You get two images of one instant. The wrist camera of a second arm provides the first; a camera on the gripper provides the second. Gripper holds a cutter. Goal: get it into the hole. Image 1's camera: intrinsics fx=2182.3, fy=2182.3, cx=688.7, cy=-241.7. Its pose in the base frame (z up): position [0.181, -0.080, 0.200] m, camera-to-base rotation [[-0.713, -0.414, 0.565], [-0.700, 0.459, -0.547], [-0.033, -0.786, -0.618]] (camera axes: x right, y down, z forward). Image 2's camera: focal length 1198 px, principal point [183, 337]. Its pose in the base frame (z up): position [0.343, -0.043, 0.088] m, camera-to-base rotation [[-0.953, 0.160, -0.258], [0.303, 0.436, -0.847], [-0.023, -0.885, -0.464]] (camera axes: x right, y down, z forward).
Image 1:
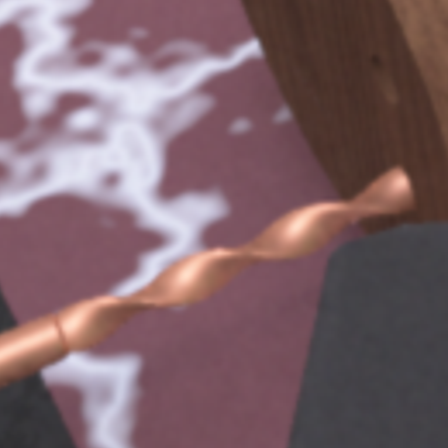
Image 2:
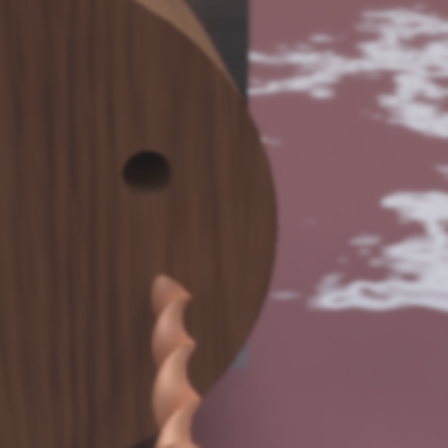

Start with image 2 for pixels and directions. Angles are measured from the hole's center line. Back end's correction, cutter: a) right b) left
a
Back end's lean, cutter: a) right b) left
b
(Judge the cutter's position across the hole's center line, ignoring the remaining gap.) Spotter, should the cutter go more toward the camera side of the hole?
Yes
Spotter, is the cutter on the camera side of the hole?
No
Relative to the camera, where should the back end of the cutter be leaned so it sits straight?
Away from the camera
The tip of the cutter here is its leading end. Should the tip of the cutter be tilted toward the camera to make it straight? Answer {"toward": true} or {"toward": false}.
{"toward": true}
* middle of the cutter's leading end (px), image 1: [407, 187]
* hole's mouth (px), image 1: [384, 79]
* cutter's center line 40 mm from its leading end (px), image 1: [20, 352]
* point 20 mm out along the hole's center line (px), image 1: [197, 171]
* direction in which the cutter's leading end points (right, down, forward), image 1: [0.87, -0.32, 0.38]
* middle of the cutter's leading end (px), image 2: [171, 289]
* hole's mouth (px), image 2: [147, 174]
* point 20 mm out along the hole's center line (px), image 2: [165, 247]
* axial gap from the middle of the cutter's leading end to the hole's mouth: 0.3 mm
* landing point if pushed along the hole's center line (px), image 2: [170, 287]
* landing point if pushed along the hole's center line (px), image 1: [410, 185]
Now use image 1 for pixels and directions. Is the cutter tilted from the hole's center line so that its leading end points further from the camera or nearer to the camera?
nearer
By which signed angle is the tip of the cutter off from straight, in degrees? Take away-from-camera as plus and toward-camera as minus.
-3°
